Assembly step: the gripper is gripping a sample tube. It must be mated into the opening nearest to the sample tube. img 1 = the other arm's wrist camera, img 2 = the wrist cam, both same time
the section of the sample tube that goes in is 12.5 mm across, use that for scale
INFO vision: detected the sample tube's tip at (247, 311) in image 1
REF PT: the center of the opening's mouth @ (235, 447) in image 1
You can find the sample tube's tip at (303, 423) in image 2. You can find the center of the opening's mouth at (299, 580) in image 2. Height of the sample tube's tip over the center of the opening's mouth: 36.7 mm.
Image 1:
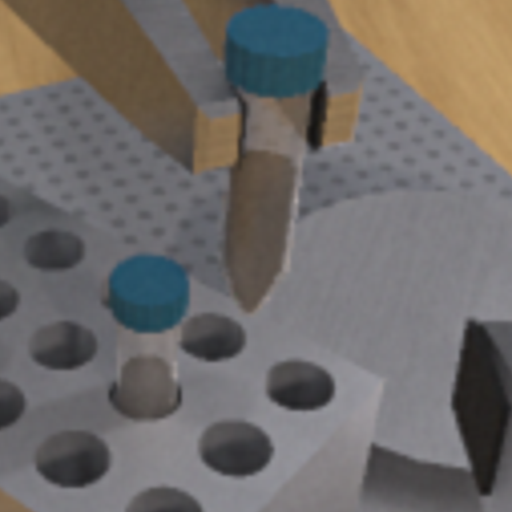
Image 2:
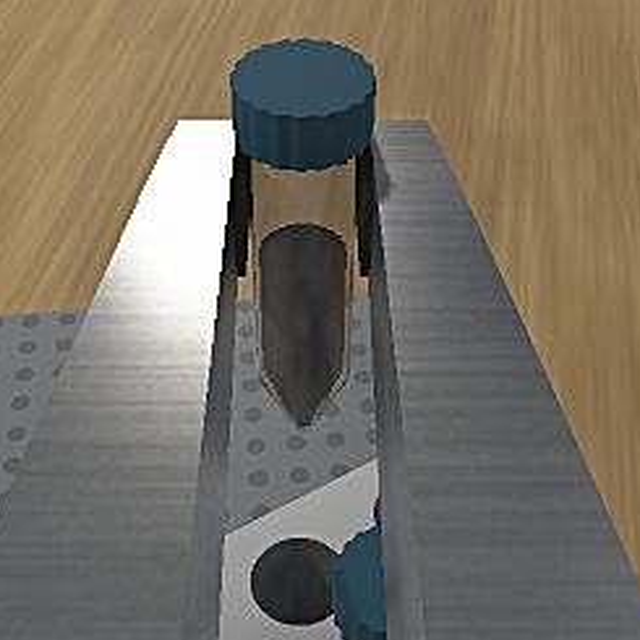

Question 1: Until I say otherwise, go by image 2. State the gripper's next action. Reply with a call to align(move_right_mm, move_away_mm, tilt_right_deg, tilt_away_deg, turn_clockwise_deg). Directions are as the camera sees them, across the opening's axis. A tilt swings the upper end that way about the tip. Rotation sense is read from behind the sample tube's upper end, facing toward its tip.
align(-0.6, -0.2, 0, 0, 0)
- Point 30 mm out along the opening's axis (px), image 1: (247, 337)
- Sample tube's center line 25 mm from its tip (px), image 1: (259, 199)
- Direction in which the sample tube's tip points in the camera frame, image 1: [-0.02, 0.72, 0.69]
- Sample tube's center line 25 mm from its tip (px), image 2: (303, 289)
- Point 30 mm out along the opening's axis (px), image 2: (299, 456)
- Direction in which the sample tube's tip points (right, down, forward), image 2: [0.00, 0.80, 0.60]
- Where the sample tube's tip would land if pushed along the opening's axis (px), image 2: (303, 579)
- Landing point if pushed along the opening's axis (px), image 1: (233, 449)
